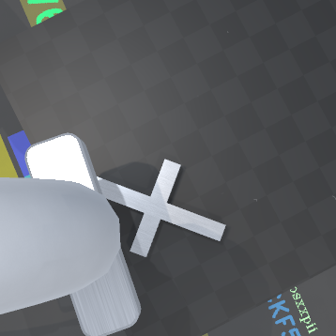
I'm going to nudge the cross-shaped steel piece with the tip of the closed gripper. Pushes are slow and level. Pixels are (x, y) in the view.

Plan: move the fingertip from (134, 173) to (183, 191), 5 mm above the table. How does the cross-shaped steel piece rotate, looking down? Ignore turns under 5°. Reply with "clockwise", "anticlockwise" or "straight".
clockwise
